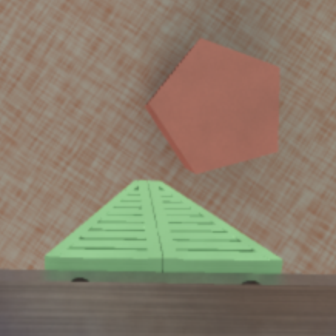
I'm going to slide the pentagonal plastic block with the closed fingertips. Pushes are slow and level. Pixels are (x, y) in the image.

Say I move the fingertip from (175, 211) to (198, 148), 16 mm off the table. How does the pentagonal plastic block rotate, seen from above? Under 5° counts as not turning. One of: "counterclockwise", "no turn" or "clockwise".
no turn
